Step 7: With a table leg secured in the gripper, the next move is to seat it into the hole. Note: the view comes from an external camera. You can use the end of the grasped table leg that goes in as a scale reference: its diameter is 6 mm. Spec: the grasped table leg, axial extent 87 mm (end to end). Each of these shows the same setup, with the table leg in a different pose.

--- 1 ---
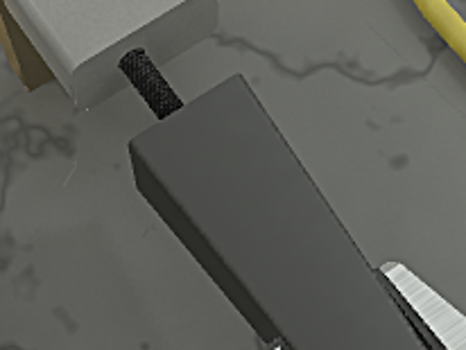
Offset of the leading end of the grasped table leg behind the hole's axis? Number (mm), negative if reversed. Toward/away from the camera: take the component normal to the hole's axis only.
0
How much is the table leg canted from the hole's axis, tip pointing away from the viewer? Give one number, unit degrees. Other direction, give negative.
0
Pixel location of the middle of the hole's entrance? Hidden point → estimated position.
(131, 58)
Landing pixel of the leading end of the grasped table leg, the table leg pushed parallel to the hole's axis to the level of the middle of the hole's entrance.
(131, 58)
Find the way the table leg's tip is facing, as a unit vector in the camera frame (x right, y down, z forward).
[-0.57, -0.75, 0.34]

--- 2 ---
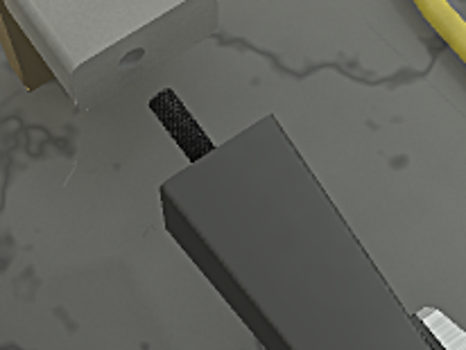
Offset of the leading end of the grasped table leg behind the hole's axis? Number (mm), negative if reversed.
0
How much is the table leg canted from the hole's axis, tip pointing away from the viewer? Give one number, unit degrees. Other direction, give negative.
0
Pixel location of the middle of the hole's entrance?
(131, 58)
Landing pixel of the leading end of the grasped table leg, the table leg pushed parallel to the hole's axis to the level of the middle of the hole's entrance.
(131, 59)
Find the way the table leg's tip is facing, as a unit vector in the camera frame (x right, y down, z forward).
[-0.57, -0.75, 0.34]

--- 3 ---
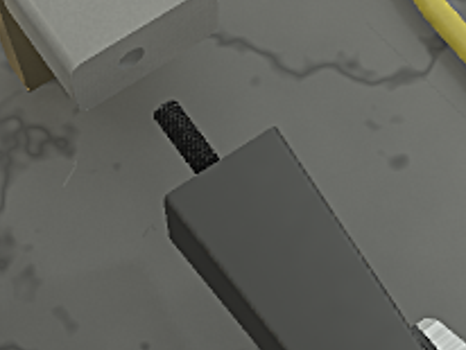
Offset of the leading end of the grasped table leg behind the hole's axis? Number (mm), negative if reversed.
+3
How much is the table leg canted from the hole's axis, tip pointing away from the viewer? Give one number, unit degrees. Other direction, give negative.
0
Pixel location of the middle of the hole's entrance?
(131, 58)
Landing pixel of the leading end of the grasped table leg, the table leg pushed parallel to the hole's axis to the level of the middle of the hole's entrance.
(132, 65)
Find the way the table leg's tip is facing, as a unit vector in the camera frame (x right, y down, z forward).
[-0.56, -0.75, 0.34]
